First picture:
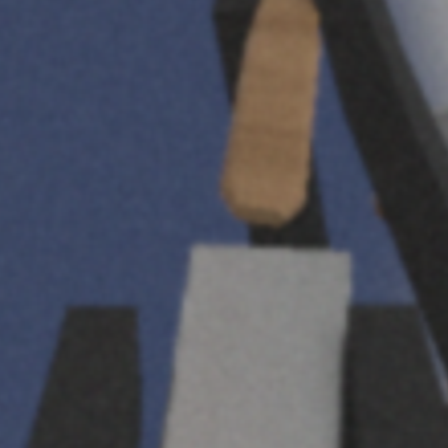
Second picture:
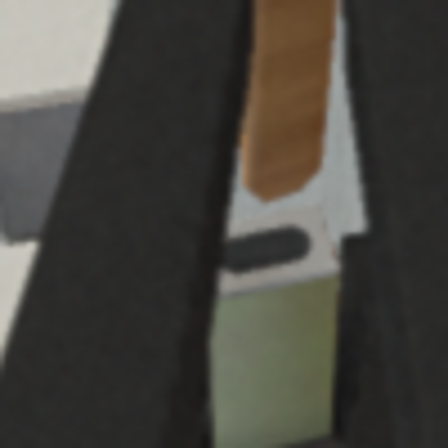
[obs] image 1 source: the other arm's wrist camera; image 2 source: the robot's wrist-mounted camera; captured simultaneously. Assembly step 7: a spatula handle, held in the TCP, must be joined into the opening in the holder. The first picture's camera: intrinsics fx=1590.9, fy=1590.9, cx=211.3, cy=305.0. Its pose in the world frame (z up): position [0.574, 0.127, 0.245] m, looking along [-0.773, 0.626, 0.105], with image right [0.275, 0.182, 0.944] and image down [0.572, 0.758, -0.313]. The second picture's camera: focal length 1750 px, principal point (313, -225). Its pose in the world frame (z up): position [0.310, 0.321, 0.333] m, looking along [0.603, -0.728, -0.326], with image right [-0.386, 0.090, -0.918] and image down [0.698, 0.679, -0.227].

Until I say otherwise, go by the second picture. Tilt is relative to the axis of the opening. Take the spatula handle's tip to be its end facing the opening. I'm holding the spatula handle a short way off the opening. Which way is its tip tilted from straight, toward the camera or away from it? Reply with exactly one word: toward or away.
away
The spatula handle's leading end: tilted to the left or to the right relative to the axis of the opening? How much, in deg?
1° left
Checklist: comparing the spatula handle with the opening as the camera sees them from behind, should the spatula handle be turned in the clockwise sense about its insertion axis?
Yes
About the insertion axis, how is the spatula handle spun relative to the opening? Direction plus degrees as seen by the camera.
CCW 7°
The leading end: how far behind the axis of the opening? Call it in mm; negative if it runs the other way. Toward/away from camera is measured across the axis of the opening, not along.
0.8
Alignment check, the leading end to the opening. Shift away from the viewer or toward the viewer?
toward
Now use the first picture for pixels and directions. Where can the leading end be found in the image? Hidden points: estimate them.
(258, 215)
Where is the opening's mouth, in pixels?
(271, 282)
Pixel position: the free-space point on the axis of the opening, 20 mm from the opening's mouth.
(283, 159)
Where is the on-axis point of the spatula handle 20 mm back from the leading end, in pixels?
(272, 120)
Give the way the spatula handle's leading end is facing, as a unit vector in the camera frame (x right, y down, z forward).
[-0.10, 0.56, -0.82]
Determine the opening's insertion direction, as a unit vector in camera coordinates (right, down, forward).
[-0.09, 0.65, -0.76]
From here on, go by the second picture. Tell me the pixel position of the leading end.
(281, 189)
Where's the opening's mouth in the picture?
(264, 249)
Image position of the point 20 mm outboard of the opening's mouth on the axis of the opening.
(264, 137)
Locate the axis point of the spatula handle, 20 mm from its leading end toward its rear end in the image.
(287, 88)
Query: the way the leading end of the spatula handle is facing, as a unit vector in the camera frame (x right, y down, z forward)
[-0.04, 0.66, 0.75]
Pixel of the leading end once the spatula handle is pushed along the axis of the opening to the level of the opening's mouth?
(280, 243)
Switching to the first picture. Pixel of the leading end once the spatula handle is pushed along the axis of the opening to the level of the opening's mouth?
(251, 279)
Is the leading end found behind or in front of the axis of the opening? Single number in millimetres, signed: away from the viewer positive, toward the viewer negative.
-0.2
